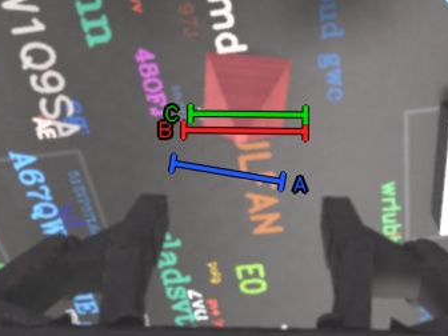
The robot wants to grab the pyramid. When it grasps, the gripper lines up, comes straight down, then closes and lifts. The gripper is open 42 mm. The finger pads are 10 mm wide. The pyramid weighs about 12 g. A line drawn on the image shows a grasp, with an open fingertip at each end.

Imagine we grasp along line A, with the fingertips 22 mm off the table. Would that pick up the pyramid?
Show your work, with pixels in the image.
Open fingertips: [172, 163] and [282, 181]
Way in: clear.
Between the pads: nothing. They close 11 mm to the side of it.
Answer: No
